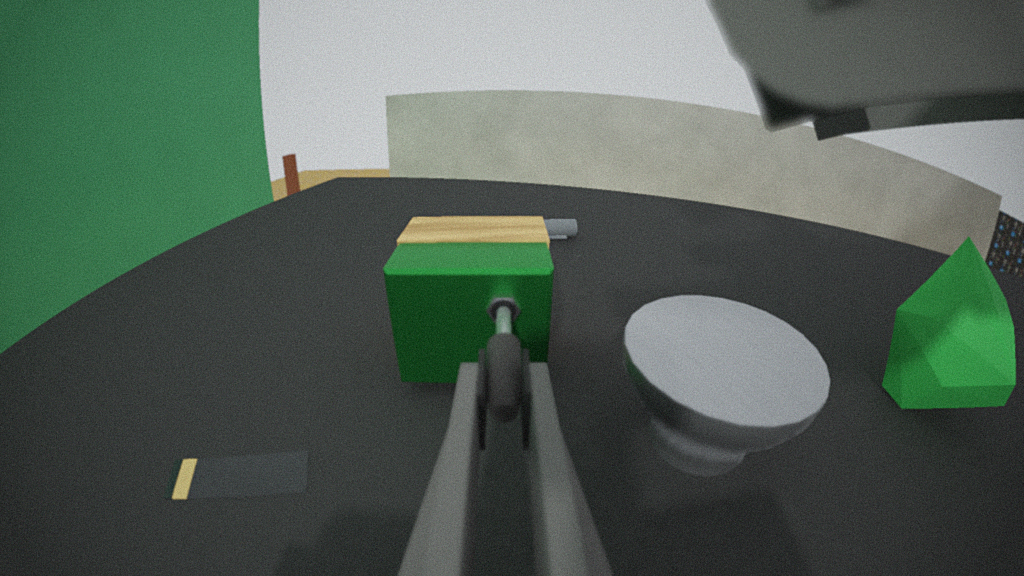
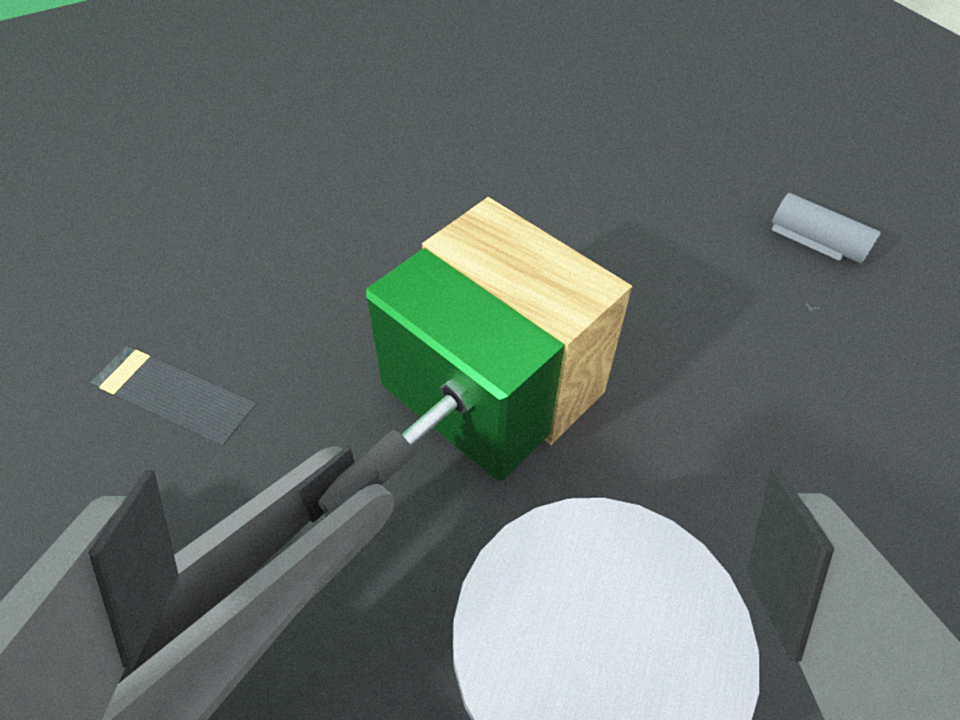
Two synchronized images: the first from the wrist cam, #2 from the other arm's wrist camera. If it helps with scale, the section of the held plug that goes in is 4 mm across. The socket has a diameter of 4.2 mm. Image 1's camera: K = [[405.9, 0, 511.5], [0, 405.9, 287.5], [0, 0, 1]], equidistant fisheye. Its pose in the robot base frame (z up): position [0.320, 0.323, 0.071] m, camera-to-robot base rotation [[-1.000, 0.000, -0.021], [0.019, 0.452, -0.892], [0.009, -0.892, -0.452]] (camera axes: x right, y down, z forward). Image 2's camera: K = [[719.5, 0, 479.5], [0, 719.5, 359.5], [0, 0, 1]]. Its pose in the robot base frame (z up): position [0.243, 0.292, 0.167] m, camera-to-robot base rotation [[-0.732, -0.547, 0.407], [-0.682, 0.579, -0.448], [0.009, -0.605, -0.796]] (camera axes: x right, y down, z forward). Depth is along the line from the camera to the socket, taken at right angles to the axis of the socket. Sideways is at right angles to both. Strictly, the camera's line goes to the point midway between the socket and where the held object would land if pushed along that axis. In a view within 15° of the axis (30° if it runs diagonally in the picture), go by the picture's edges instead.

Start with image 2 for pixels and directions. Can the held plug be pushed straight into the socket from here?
Yes. It's lined up and straight, so push it straight in.
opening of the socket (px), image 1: [503, 310]
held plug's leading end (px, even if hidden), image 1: [503, 311]
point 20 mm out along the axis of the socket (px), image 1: [503, 349]
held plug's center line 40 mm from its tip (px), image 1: [503, 404]
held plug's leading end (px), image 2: [453, 399]
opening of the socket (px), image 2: [453, 399]
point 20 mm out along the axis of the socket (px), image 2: [397, 447]
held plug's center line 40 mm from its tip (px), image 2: [335, 502]
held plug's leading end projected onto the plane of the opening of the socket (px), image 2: [453, 399]
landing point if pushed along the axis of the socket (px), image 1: [503, 310]
